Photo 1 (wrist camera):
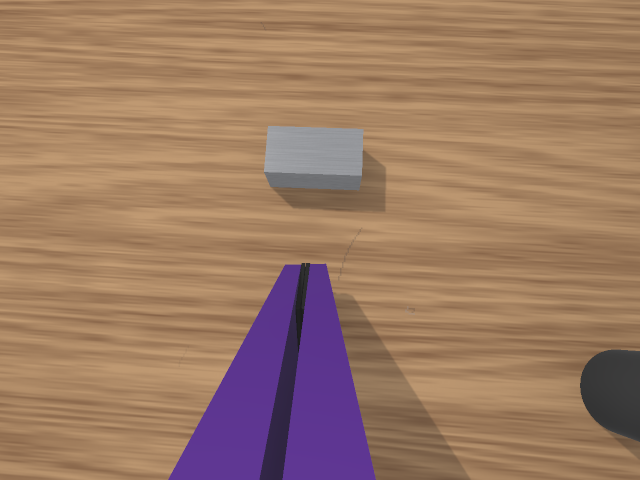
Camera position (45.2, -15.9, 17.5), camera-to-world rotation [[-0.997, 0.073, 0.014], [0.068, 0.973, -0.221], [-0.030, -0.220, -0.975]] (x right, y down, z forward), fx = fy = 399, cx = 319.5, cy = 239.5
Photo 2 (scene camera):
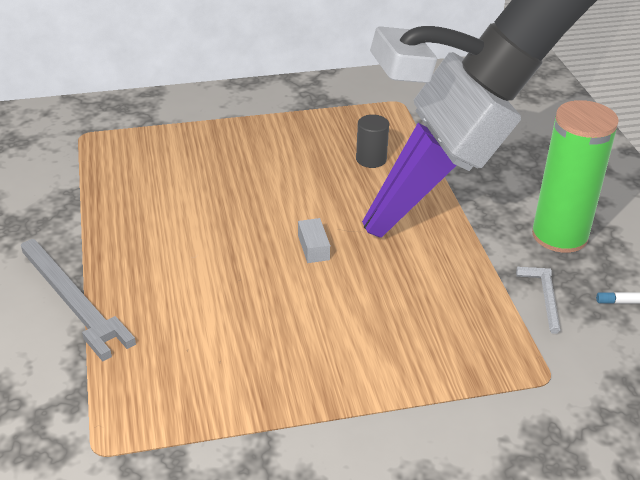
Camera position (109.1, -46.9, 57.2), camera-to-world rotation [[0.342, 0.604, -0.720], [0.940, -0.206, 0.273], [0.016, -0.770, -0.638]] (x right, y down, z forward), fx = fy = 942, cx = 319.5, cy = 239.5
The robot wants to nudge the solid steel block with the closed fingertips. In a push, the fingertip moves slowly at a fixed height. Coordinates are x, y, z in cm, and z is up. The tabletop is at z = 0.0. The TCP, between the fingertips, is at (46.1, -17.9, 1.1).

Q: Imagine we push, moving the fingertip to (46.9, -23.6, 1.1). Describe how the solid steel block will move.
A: It slides, and turns clockwise by about 40° (seen from above).

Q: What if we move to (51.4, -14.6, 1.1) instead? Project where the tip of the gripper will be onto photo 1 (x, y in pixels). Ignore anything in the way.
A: (178, 375)
